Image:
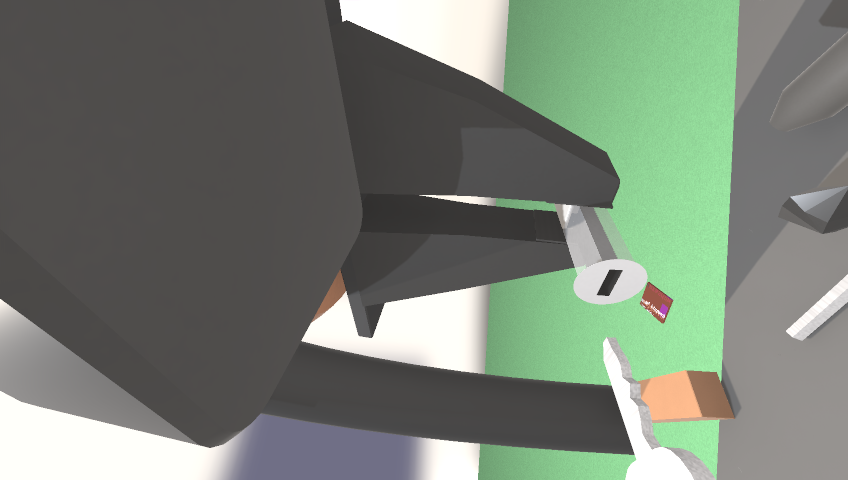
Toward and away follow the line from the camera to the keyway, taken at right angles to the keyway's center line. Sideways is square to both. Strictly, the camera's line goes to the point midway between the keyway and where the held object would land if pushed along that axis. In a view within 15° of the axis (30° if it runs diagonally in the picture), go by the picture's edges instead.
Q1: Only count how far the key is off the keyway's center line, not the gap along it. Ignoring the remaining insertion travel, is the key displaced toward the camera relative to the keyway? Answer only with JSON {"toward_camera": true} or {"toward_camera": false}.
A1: {"toward_camera": false}

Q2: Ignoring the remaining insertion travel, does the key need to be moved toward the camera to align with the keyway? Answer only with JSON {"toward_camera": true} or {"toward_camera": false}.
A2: {"toward_camera": true}

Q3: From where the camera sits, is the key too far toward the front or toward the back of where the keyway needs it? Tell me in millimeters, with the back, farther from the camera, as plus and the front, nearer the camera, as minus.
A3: +15 mm

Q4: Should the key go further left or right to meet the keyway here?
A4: right

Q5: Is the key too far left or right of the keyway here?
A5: left

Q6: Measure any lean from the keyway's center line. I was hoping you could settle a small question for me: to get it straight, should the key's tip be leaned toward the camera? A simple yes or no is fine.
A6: No

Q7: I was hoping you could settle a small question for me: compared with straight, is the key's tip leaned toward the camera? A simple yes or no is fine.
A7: Yes
